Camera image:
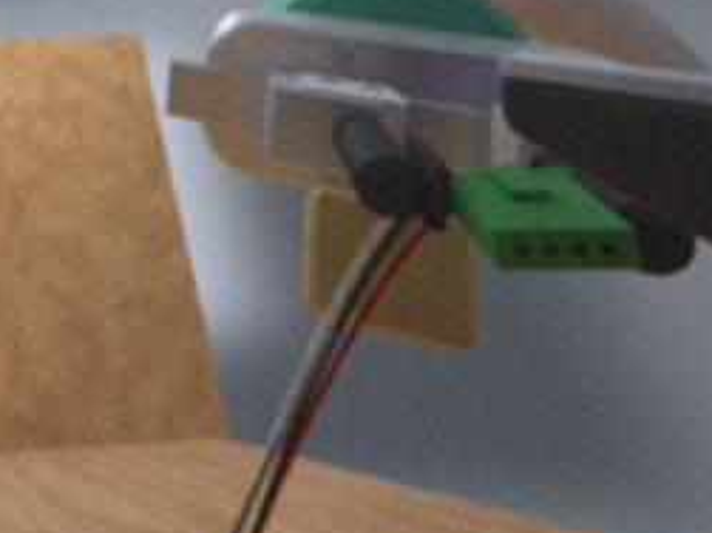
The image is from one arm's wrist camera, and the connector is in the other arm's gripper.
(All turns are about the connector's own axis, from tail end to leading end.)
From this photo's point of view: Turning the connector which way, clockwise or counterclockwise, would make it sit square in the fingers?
Clockwise

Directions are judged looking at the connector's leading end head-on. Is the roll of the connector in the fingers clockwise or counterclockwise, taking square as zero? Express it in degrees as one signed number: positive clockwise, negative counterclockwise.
-14

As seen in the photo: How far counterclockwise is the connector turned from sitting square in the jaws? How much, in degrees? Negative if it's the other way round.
14
